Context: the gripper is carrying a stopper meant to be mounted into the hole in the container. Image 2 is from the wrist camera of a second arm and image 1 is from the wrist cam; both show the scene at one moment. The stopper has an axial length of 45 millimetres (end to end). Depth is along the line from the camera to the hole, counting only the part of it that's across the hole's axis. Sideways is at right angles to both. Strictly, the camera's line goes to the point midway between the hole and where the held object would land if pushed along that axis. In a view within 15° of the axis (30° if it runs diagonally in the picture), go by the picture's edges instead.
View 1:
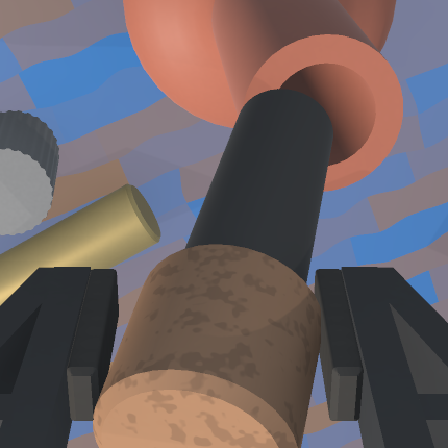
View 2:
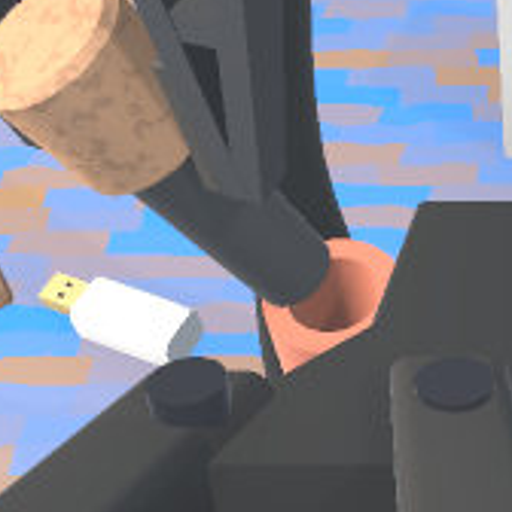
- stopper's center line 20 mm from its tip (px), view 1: [250, 248]
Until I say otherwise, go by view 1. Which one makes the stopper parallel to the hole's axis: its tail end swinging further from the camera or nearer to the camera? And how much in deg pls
5° nearer
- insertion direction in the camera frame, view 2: [0.06, 0.64, 0.77]
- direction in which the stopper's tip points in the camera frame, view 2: [0.40, 0.50, 0.77]
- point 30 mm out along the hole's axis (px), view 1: [382, 230]
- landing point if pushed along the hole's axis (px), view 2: [298, 286]
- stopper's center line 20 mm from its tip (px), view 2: [199, 181]
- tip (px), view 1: [284, 131]
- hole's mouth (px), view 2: [333, 293]
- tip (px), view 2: [294, 270]
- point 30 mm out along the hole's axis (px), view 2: [289, 120]
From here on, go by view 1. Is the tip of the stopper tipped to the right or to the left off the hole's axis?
right
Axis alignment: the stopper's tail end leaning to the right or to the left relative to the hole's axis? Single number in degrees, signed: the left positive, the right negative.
20
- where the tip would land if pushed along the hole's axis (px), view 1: [280, 121]
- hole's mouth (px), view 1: [322, 116]
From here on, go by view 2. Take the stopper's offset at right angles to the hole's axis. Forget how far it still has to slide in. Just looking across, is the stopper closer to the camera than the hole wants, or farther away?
farther away
